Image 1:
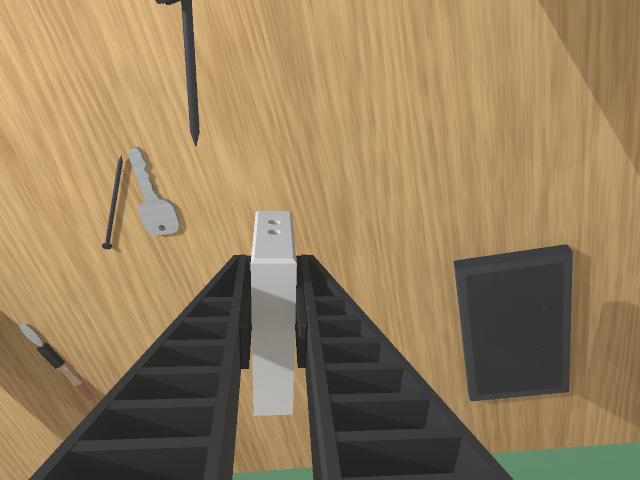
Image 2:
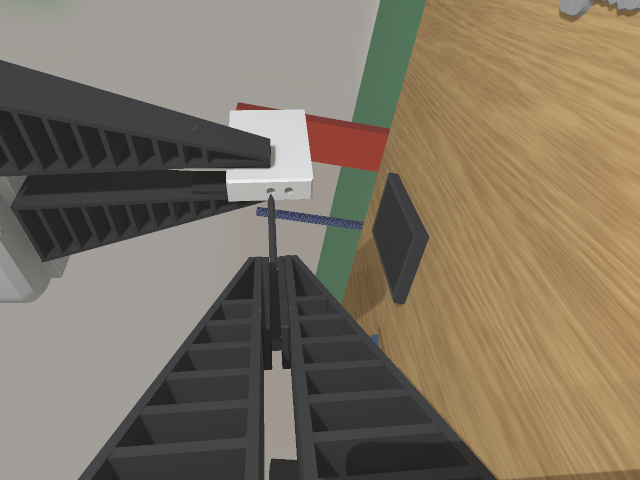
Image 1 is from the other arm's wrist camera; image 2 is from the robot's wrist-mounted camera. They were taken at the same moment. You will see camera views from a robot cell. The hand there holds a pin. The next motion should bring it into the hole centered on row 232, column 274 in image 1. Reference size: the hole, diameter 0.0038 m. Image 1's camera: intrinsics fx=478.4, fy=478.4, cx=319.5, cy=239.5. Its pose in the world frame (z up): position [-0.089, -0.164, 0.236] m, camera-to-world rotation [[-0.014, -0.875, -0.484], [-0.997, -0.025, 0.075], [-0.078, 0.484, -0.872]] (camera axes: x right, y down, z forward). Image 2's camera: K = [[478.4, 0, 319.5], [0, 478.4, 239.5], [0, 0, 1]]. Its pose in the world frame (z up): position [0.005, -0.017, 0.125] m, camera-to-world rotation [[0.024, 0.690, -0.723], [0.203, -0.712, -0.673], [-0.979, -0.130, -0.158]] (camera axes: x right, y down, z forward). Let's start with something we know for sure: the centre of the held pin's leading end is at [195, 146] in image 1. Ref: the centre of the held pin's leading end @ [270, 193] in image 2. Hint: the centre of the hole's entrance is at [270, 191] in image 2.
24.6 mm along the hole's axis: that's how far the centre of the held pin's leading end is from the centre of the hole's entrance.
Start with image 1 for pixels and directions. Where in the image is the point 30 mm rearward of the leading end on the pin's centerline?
[187, 20]
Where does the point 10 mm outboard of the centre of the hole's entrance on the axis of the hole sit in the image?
[274, 199]
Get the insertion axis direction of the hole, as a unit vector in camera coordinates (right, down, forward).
[-0.04, 0.91, 0.41]
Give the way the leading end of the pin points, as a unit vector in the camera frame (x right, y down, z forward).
[-0.04, 0.91, 0.41]
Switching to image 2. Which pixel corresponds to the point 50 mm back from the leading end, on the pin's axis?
[275, 313]
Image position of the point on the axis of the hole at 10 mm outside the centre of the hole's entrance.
[271, 208]
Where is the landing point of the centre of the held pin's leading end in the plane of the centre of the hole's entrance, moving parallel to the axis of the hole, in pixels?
[269, 151]
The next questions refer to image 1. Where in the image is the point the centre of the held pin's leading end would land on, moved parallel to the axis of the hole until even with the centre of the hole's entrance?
[201, 231]
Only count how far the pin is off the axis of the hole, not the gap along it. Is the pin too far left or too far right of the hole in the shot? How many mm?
Left, 20.6 mm
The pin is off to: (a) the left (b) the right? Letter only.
a
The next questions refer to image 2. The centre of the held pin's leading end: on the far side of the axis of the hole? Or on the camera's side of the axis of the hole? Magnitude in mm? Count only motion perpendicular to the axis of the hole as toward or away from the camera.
camera's side, 20.6 mm
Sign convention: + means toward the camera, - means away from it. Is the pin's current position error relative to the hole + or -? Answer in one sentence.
The error is +.
